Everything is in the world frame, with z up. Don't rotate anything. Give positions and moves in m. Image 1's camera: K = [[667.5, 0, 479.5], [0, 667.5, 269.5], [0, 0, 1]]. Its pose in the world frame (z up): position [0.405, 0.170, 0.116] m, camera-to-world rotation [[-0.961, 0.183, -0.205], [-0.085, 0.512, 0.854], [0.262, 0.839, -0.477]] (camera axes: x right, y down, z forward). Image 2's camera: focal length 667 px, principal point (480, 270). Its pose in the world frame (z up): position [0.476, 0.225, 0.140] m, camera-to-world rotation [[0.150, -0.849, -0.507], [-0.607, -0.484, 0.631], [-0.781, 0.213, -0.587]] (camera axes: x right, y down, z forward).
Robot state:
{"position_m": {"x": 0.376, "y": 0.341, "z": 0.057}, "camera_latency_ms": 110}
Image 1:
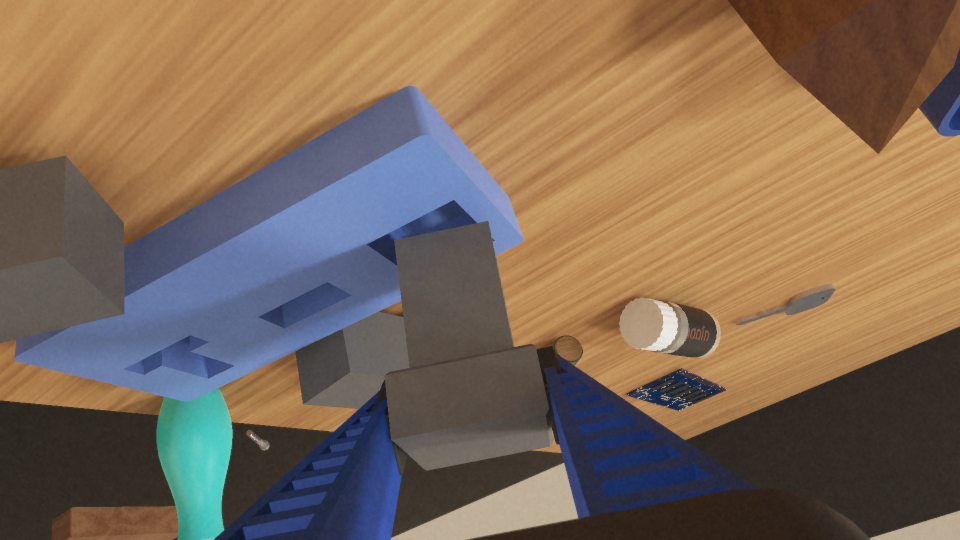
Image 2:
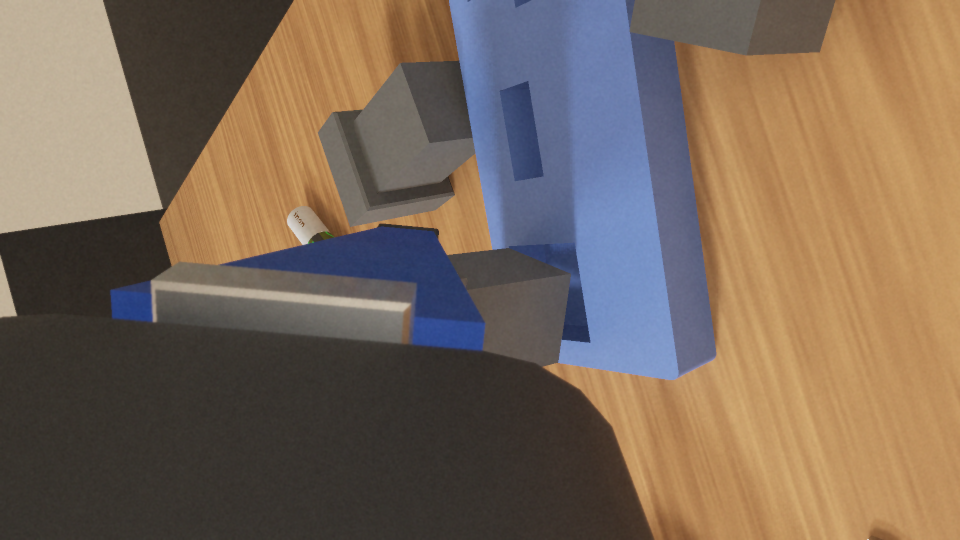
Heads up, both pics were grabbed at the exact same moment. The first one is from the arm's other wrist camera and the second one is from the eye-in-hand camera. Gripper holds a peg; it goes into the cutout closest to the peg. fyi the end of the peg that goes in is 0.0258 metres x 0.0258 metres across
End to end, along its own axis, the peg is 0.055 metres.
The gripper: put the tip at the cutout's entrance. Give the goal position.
{"x": 0.380, "y": 0.340, "z": 0.054}
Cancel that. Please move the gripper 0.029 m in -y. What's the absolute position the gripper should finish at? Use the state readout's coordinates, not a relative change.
{"x": 0.376, "y": 0.312, "z": 0.057}
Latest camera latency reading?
110 ms
